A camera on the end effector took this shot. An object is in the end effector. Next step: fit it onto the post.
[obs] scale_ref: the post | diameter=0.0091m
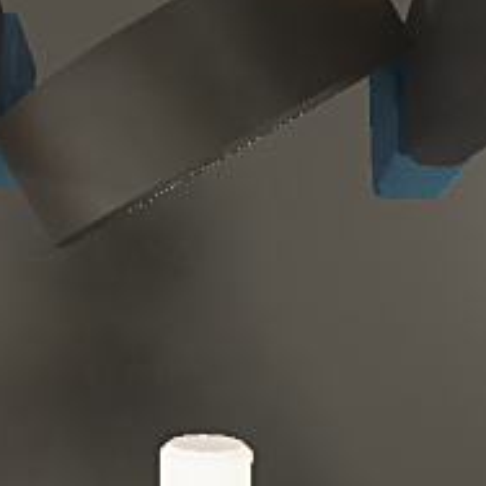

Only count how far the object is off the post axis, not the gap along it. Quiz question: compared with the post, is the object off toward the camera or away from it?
Away from it

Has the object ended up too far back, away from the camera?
Yes

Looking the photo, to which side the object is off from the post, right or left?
Right

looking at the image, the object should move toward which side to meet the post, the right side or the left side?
the left side

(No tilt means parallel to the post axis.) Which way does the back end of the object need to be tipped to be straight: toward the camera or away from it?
The back end needs to be tipped away from the camera.

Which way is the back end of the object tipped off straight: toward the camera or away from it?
The back end is tipped toward the camera.

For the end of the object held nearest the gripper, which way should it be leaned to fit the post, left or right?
right

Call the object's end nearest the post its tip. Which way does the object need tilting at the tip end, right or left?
Left

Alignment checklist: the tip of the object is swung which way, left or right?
right
